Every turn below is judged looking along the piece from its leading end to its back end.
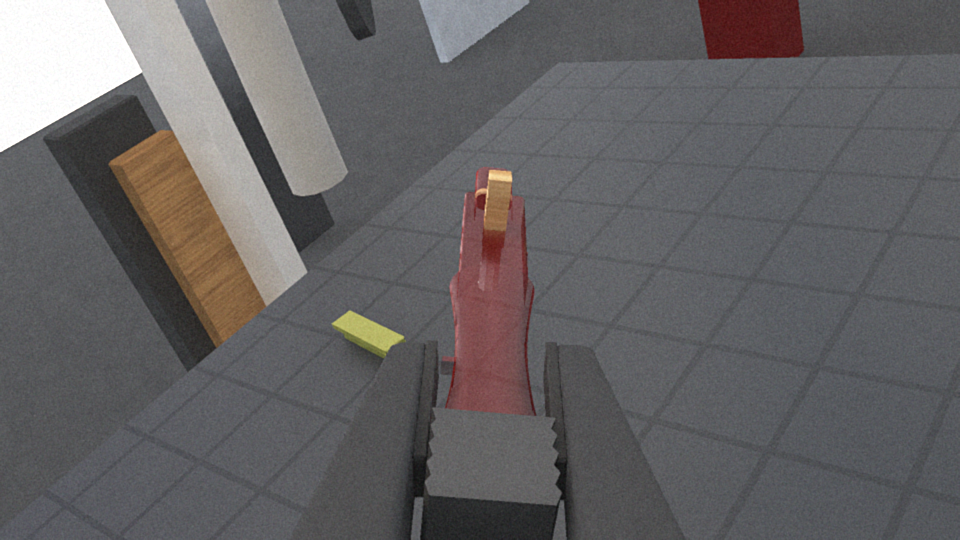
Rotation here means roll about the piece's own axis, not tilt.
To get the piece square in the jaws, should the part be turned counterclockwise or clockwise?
clockwise
